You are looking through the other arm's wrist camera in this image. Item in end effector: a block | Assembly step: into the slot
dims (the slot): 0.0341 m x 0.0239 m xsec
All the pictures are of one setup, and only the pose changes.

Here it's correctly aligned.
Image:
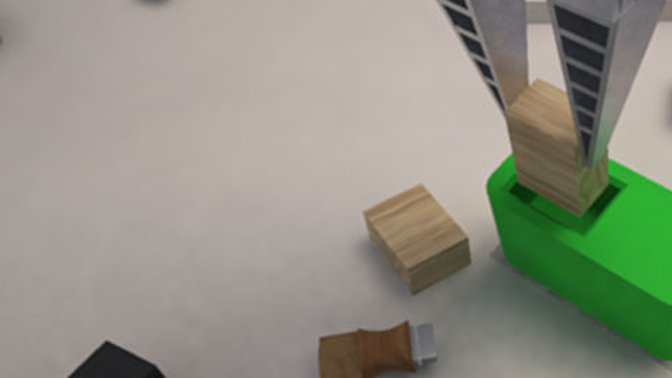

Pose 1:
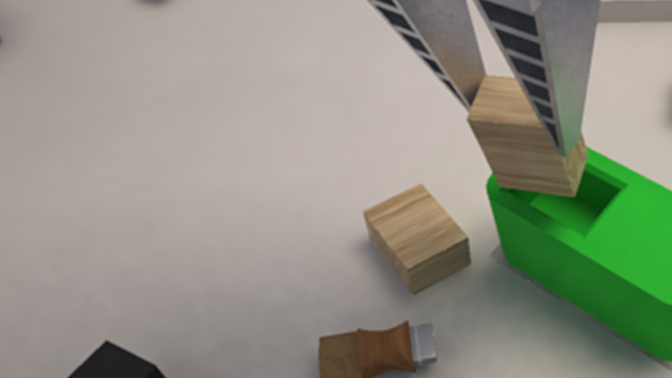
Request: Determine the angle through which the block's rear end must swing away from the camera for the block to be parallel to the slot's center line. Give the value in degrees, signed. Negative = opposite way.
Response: 2
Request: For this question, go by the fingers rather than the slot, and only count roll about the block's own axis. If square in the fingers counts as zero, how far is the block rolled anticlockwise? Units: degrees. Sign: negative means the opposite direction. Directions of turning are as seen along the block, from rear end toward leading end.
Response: 17
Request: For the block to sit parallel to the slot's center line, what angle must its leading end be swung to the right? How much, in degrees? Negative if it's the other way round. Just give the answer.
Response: -7
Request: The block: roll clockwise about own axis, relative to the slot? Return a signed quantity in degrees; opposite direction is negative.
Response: -20
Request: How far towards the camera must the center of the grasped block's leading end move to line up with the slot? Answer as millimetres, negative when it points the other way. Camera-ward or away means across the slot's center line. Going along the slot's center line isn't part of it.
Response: -0.8

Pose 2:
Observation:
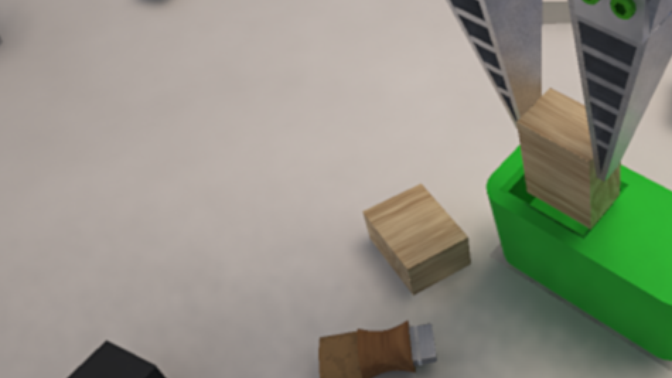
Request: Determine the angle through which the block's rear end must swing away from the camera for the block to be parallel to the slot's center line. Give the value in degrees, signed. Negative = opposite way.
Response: 1
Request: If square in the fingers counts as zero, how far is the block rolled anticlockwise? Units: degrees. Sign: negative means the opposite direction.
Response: 0
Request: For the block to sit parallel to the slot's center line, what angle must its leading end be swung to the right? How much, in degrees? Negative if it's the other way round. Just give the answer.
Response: 1
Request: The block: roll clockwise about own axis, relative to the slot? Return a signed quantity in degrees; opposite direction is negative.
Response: 0
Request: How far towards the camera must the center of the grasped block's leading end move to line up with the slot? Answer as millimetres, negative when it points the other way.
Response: -5.7

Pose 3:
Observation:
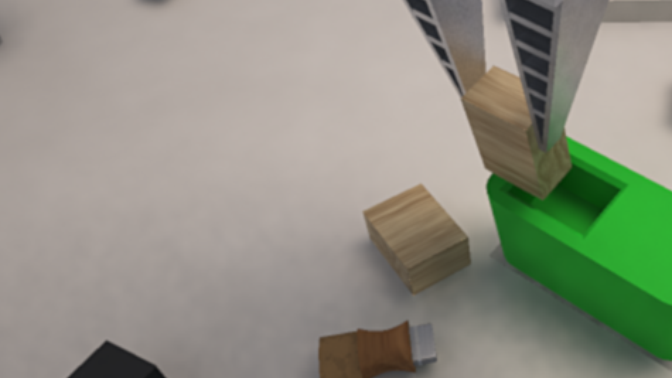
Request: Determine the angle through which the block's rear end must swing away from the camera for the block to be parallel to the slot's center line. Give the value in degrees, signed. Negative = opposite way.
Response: 0
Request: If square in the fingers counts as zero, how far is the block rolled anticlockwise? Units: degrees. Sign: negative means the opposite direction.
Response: 0
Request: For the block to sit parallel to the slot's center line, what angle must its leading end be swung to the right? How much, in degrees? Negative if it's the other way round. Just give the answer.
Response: -3
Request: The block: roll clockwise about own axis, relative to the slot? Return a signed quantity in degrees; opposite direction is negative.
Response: 0
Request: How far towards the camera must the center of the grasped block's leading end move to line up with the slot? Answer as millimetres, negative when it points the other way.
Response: 10.4

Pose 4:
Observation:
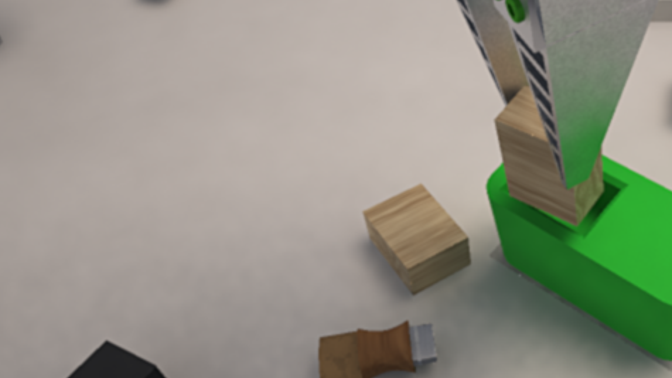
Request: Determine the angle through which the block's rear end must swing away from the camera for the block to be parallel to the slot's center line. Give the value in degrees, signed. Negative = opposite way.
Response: -3
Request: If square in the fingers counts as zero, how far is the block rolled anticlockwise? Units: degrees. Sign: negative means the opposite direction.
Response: 27
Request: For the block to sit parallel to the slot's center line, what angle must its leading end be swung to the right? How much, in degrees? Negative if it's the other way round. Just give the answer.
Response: 0
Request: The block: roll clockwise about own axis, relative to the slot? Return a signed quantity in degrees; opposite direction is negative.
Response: -5
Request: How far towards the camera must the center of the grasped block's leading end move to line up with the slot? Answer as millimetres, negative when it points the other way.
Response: -7.2

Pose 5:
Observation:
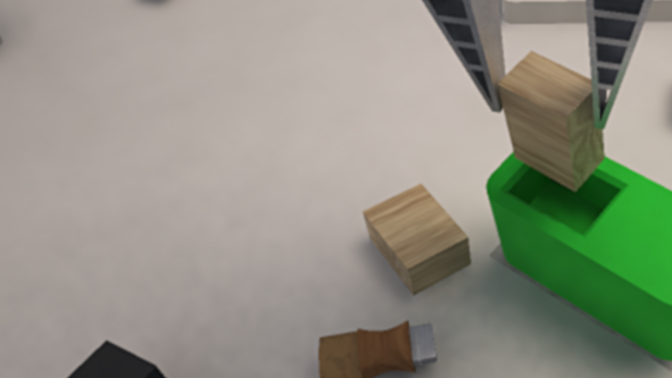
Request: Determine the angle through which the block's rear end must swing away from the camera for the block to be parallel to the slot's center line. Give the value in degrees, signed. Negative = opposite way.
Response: 0
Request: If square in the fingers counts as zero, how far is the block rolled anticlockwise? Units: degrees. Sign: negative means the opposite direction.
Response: -23
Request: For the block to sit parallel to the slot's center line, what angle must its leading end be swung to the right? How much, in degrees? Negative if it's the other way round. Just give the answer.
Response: -2
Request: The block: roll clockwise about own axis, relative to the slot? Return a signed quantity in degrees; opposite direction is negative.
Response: 1
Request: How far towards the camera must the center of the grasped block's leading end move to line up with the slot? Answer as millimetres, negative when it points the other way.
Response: 7.9

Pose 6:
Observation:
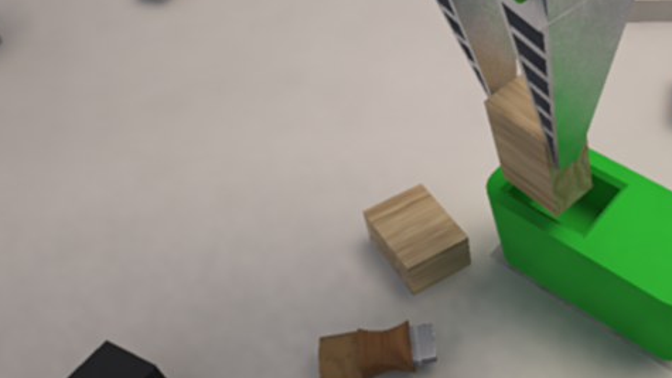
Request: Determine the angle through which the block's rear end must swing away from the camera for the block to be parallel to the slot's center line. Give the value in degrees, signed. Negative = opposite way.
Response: -2
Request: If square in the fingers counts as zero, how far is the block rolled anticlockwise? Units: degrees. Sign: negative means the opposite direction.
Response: 6
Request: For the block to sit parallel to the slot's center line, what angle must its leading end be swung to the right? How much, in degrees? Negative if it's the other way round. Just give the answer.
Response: -1
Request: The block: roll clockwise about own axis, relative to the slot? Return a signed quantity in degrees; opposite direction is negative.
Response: 8
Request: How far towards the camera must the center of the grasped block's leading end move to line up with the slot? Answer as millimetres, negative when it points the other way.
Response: -1.0
